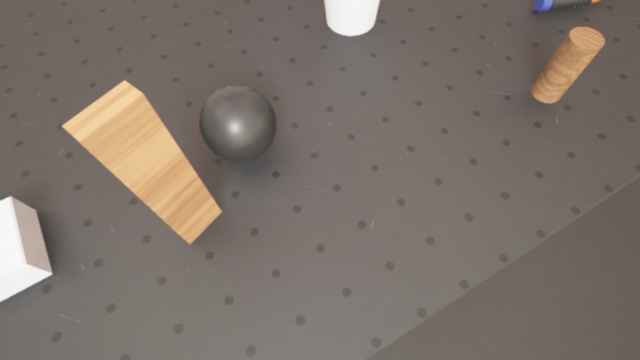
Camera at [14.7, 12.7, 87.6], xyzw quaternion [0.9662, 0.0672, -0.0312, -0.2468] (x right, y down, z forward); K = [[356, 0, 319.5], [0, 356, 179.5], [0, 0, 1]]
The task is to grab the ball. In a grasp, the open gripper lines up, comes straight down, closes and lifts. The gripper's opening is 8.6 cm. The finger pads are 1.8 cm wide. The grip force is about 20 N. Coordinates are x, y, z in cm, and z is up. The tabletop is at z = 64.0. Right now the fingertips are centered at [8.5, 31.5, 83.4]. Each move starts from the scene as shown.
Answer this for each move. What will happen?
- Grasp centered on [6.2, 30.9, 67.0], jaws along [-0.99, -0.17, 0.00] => A finger catches its edge, and pushes it aside.
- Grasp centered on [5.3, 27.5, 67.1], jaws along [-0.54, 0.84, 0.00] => It's held firmly, and lifts cleanly.
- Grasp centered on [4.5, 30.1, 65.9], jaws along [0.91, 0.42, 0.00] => It slips out as the fingers close.
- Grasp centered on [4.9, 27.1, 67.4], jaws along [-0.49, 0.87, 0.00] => It's held firmly, and lifts cleanly.
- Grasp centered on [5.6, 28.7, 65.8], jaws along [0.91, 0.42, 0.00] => It's held firmly, and lifts cleanly.
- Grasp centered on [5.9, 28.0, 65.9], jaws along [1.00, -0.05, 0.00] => It's held firmly, and lifts cleanly.
